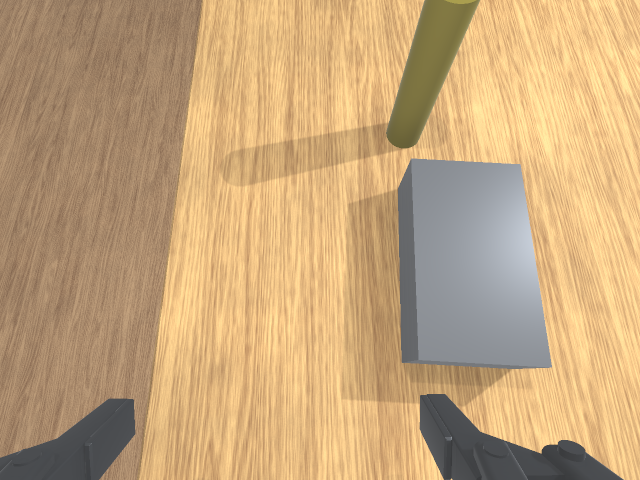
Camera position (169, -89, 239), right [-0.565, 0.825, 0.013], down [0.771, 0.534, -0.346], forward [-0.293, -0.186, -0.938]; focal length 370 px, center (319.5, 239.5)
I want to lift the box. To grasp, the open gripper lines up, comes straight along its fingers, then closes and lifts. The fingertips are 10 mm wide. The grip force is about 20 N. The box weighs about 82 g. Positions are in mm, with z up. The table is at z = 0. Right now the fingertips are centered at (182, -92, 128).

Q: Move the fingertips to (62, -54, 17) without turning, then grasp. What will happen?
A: It's held firmly, and lifts cleanly.

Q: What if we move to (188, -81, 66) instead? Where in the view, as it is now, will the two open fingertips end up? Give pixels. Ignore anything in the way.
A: (212, 430) and (396, 427)

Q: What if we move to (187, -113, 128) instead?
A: (68, 383) and (345, 379)

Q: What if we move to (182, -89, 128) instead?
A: (143, 423) and (429, 418)

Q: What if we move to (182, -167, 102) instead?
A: (19, 283) and (226, 281)

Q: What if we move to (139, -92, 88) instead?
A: (256, 308) and (445, 306)

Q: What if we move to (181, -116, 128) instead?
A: (75, 357) and (347, 354)

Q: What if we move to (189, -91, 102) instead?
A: (157, 427) and (389, 423)
